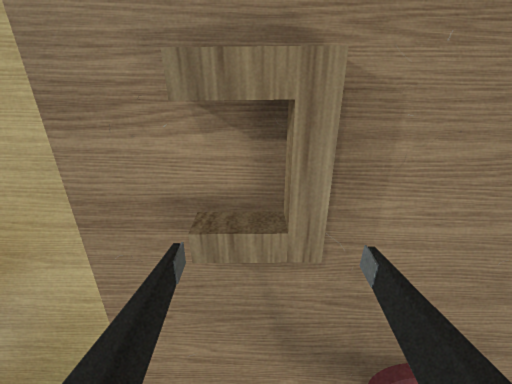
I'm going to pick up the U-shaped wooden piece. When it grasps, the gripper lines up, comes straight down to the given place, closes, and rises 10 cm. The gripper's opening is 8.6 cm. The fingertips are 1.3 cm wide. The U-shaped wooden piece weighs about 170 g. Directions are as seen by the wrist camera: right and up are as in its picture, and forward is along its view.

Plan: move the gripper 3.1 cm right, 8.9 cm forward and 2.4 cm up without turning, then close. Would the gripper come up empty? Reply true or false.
false

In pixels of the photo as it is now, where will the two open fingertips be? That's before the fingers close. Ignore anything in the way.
[251, 198] and [354, 200]

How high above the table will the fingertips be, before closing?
0.5 cm

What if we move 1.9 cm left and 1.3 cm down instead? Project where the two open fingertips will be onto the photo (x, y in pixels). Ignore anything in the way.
[146, 279] and [322, 282]

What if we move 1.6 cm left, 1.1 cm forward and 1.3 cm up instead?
[159, 223] and [322, 226]

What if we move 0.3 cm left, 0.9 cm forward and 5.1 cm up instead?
[184, 150] and [349, 153]

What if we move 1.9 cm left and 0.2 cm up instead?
[145, 248] and [322, 251]
